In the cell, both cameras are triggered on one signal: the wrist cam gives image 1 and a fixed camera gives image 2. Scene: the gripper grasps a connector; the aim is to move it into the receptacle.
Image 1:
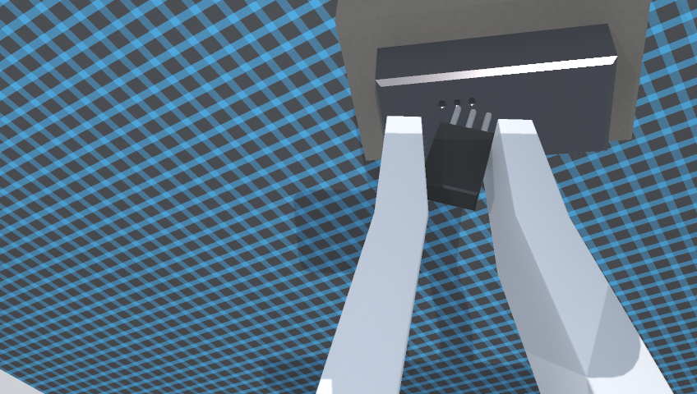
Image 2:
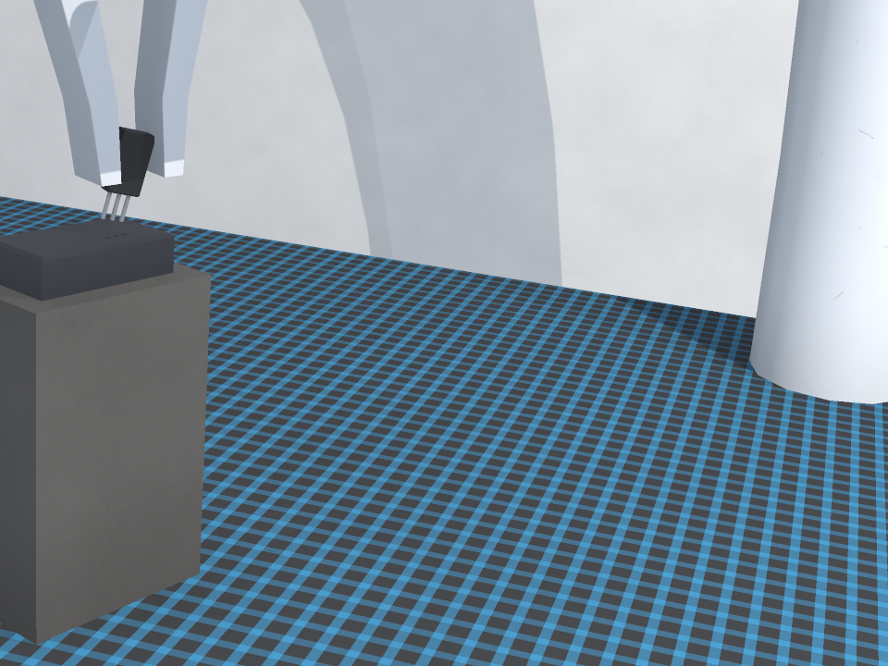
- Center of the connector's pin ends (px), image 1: [473, 111]
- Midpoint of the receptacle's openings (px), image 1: [457, 102]
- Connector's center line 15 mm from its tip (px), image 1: [456, 166]
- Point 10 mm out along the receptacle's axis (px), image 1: [459, 142]
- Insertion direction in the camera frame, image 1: [0.07, -0.73, 0.68]
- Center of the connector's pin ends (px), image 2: [112, 219]
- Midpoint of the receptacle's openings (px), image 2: [115, 235]
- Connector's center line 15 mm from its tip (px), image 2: [128, 160]
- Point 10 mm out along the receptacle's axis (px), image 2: [116, 195]
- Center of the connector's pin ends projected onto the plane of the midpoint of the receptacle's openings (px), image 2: [111, 239]
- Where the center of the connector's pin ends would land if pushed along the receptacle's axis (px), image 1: [472, 93]
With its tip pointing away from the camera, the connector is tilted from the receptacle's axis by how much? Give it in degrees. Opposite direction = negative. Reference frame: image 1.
7
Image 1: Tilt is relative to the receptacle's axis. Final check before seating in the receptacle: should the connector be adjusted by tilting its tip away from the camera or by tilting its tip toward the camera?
It should be adjusted by tilting its tip 7° toward the camera.
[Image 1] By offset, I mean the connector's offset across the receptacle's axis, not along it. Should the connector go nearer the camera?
No
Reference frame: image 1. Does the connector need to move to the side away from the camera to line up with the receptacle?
Yes
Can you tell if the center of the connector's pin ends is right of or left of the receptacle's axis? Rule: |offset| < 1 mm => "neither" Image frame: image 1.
Right
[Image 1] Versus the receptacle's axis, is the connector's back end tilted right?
No
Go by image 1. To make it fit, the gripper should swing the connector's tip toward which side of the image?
Left
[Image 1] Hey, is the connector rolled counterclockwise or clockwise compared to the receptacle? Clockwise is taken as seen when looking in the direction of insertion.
Clockwise
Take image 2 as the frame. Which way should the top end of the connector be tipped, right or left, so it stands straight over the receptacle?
It should be tipped left.
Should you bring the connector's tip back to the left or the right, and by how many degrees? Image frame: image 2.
The right, 14°
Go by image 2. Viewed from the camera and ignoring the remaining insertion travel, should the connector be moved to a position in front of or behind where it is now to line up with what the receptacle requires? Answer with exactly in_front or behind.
behind
